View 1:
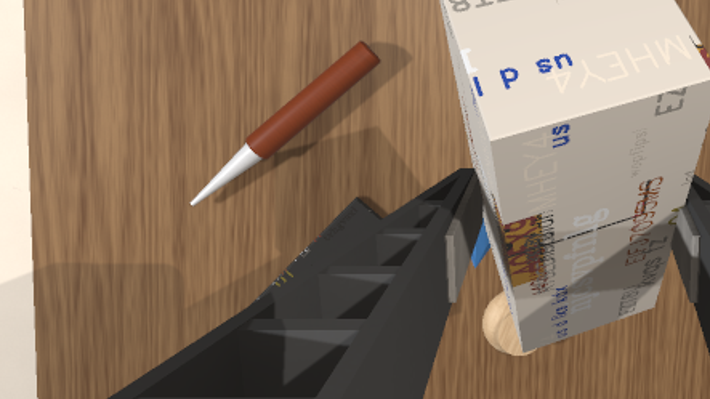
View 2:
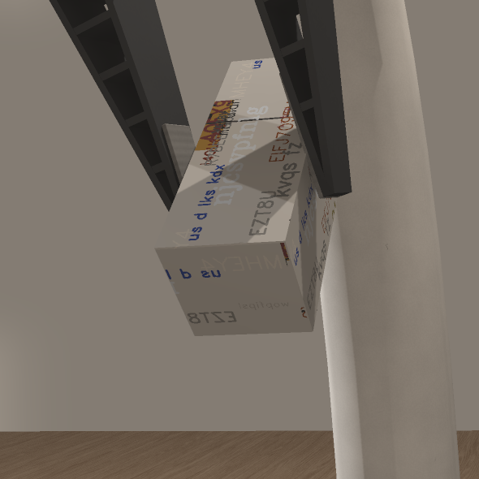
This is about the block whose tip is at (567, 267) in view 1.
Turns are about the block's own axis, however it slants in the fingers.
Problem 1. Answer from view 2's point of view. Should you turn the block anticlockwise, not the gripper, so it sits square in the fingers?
yes

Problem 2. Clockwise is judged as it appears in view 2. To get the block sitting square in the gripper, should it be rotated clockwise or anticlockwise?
anticlockwise
